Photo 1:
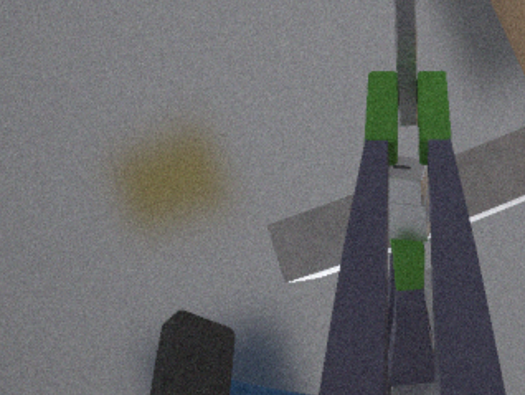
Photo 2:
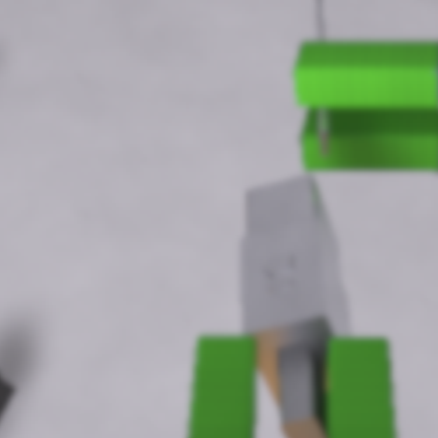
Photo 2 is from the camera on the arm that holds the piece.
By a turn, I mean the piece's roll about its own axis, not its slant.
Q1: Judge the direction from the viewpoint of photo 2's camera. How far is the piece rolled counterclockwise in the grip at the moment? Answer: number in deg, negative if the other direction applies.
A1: +17
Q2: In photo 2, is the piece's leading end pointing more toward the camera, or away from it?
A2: away
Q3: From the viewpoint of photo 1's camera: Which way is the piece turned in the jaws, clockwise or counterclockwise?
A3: clockwise
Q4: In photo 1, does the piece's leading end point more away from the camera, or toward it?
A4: toward
